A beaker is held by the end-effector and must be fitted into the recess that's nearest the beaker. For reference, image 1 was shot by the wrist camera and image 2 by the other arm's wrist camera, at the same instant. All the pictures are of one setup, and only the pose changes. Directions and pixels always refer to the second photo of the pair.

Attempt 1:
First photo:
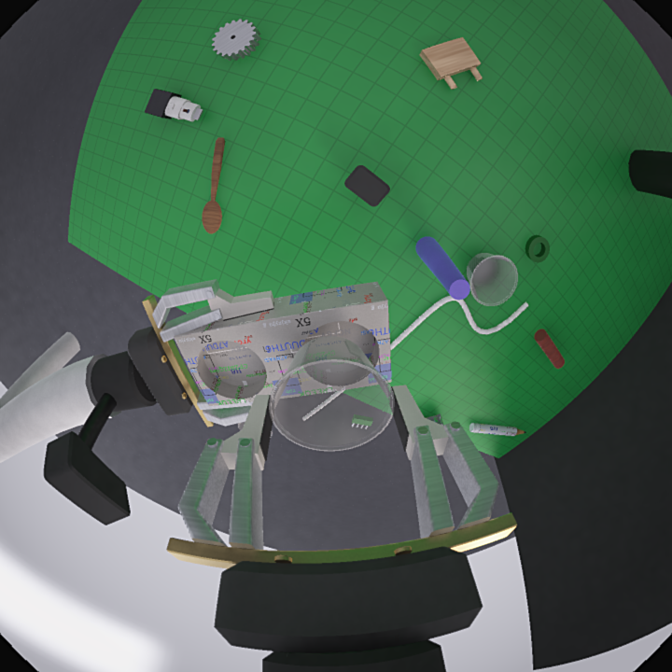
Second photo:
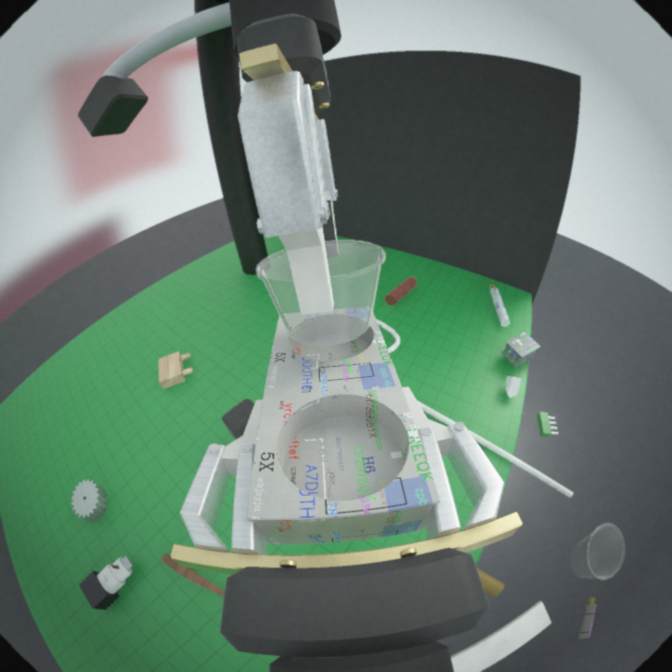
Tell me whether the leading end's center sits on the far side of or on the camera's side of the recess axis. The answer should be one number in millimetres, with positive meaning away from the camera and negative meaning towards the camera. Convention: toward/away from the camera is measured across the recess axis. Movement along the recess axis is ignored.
-7.1
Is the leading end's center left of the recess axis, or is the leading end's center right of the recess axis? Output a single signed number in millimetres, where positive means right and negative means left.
-0.6
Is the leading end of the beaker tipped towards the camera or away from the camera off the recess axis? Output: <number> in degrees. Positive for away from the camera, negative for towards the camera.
0
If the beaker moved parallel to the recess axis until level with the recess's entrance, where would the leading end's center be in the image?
(330, 341)

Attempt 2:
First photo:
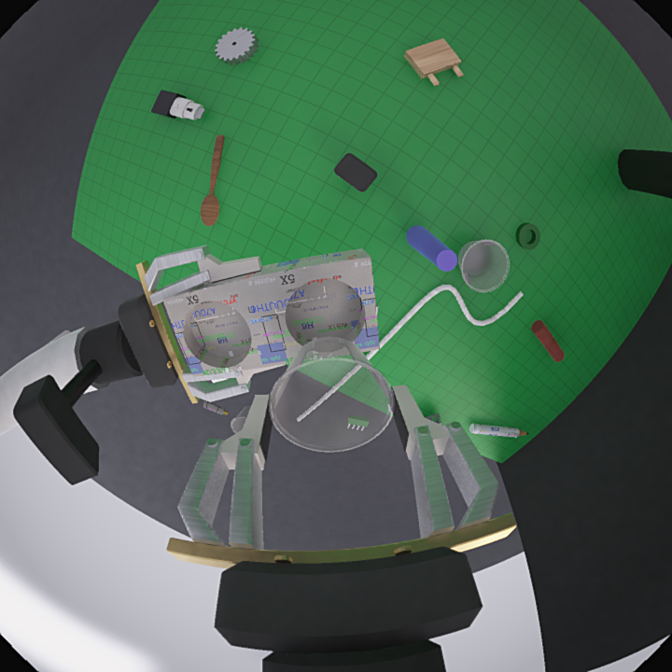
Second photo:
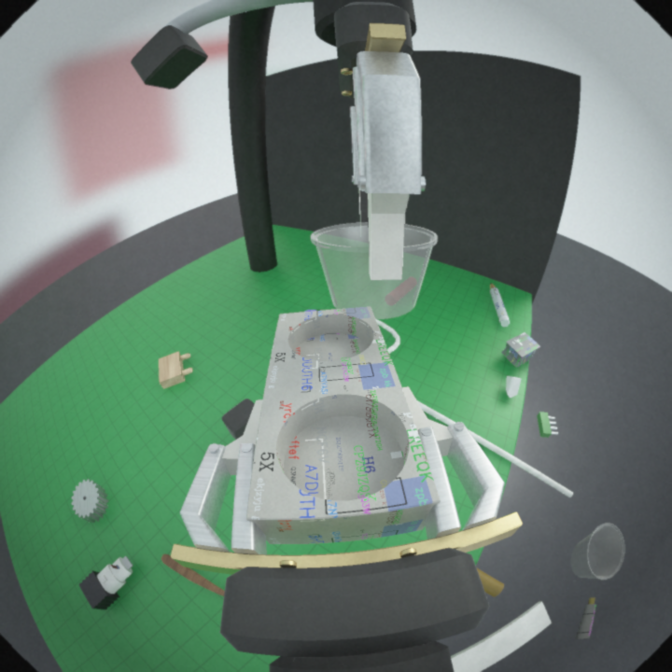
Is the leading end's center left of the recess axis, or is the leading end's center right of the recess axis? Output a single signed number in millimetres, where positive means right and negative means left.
24.9
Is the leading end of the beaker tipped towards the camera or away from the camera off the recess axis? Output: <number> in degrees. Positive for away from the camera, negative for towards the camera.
0
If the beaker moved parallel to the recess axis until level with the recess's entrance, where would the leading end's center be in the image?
(373, 333)
